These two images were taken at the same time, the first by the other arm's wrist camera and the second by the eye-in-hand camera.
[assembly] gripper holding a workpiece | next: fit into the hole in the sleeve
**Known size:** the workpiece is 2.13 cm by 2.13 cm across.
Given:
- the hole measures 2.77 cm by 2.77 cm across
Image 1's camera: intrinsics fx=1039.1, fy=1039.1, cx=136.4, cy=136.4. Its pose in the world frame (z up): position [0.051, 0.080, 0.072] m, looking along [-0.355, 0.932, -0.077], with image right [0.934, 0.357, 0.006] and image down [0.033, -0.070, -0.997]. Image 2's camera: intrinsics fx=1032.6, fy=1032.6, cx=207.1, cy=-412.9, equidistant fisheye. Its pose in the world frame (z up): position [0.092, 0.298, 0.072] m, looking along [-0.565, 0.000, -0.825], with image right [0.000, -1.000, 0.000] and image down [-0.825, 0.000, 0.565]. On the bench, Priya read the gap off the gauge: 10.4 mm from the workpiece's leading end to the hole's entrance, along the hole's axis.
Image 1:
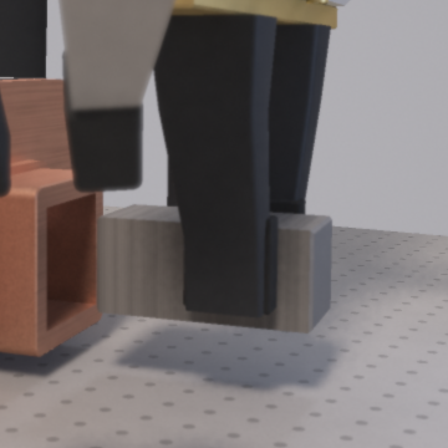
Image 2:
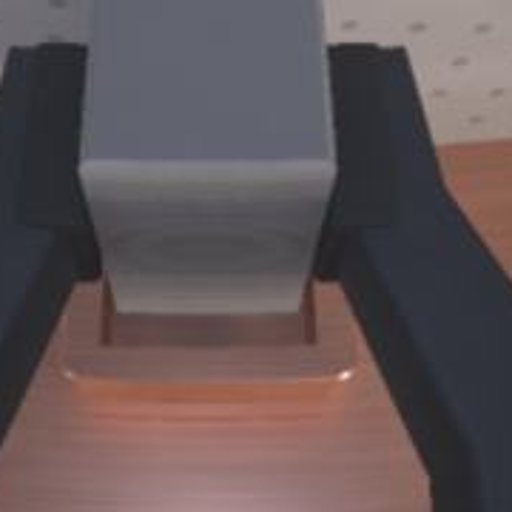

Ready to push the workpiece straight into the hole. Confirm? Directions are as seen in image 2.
Yes. It's lined up and straight, so guide it straight in.
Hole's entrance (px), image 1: (72, 258)
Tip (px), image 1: (114, 256)
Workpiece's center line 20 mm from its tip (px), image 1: (197, 262)
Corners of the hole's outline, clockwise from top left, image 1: (46, 207), (96, 192), (95, 304), (46, 331)
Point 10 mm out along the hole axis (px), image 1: (112, 262)
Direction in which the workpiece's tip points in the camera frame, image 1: [-0.93, -0.03, 0.36]
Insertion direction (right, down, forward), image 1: [-0.93, -0.03, 0.36]
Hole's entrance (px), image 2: (208, 253)
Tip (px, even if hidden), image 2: (207, 238)
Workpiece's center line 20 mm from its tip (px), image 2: (207, 180)
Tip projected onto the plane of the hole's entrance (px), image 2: (207, 262)
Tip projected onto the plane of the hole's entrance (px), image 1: (72, 252)
